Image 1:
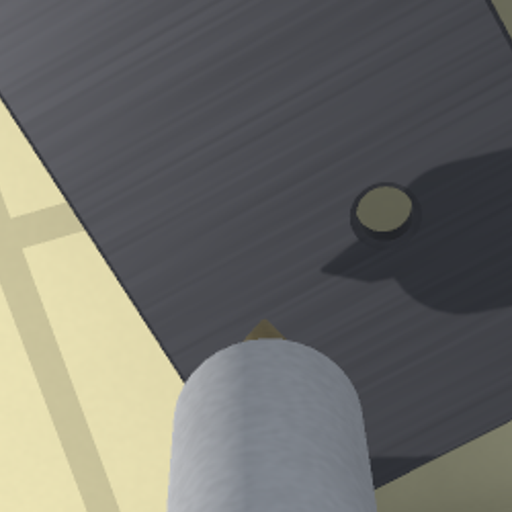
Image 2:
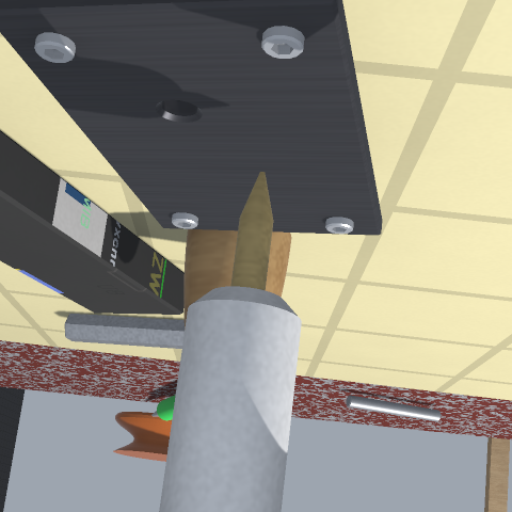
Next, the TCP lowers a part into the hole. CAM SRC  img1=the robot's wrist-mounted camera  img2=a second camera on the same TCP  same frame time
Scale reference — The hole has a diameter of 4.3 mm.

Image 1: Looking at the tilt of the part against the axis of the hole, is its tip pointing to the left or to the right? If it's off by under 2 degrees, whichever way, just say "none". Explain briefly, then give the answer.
Tip at (264, 322)
20 mm back along its center line: (269, 454)
If it were straight, that would be at (266, 453)
The difference has a component of 2.1 px to the right
At about 16.58 px/mm, that's 2.1 / 16.58 = 0.1 mm
Its rear end leans asin(0.1 / 20) = 0° that way
Answer: none
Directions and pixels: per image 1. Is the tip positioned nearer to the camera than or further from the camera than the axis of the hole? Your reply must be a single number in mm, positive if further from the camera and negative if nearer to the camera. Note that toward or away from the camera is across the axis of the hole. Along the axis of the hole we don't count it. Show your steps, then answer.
Image 1: tip at (264, 322), hole at (385, 216)
Image 2: tip at (262, 172), hole at (178, 111)
Let g be the gap along the axis, d the offset away from image 1's camera, and s the offset to the right in image 1
s ≈ -9.7 mm
In image 1 it looks 5.5 mm out along the axis: 0.34 g + 0.93 d + 0.1 s = 5.5
In image 2 it looks 5.0 mm out along the axis: 0.9 g - 0.44 d - 0.02 s = 5.0
Solving: g = 7.4 mm, d = 4.2 mm
Answer: +4.2
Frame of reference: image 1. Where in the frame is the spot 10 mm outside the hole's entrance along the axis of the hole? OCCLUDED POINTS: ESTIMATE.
(396, 265)
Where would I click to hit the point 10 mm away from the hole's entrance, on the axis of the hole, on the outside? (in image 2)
(166, 193)
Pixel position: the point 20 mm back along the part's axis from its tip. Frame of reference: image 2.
(240, 352)
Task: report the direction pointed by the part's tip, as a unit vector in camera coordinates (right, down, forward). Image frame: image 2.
[0.13, -0.96, 0.25]
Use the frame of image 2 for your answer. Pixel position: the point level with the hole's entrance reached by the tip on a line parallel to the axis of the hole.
(269, 110)
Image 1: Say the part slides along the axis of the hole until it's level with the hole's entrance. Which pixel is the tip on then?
(263, 283)
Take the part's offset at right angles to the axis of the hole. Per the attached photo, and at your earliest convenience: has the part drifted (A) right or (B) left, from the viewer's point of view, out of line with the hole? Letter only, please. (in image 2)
A
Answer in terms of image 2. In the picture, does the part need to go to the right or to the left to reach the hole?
It needs to go to the left.
